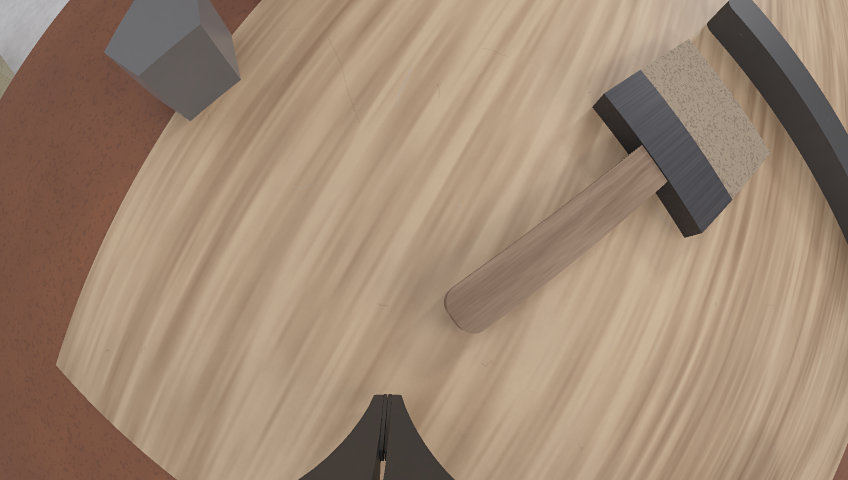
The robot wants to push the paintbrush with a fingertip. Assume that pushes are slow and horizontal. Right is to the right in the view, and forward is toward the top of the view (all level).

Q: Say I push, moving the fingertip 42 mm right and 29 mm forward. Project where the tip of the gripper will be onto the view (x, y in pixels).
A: [506, 318]

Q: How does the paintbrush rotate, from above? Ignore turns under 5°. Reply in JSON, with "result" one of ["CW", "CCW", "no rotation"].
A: {"result": "no rotation"}

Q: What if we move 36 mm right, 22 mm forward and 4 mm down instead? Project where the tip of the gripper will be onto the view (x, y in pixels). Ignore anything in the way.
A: [486, 335]

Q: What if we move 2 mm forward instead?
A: [388, 394]
